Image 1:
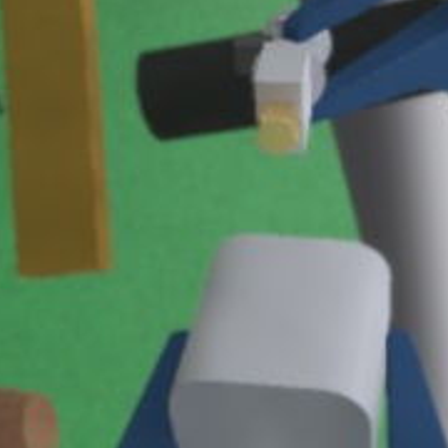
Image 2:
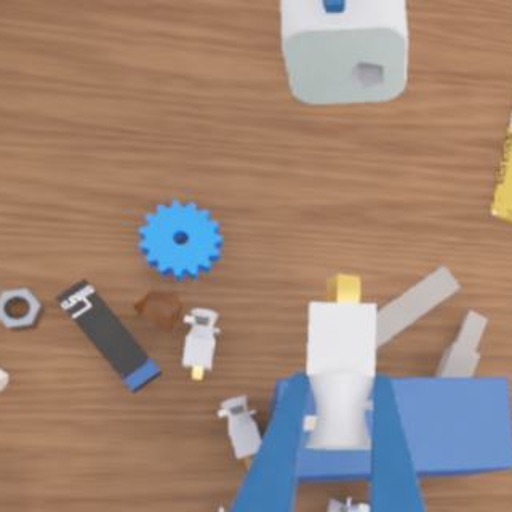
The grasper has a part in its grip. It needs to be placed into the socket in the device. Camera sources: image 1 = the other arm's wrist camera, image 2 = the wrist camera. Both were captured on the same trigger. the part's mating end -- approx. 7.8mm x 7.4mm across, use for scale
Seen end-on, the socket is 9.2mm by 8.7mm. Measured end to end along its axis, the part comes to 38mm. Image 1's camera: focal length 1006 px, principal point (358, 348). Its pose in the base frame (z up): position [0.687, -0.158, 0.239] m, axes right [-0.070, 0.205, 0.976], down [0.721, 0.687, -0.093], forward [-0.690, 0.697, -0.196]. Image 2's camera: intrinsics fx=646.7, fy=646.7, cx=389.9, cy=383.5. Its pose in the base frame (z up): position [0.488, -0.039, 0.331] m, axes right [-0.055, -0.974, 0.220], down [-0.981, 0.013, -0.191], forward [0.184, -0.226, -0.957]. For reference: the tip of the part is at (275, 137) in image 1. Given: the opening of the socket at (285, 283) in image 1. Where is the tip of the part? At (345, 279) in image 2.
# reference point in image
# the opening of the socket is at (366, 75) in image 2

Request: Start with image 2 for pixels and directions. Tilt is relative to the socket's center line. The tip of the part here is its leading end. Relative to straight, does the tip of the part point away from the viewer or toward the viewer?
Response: toward

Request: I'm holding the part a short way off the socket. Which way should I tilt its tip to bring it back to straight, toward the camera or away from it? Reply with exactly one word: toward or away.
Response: away

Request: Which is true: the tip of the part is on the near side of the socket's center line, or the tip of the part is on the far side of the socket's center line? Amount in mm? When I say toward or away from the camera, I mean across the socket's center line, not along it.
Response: Far side, 9 mm

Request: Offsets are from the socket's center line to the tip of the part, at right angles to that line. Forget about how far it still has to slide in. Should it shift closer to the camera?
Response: Yes
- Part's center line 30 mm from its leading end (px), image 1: (292, 60)
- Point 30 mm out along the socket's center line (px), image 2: (374, 195)
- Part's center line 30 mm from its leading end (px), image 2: (340, 411)
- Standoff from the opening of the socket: 45 mm
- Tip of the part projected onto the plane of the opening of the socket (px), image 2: (335, 103)
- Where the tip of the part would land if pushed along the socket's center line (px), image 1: (224, 317)

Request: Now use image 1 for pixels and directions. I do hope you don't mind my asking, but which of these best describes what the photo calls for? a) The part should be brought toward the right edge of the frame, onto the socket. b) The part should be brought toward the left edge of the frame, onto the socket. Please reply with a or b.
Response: a

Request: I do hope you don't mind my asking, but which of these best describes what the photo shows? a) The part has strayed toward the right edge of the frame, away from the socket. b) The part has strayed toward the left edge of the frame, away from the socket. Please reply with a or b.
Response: b
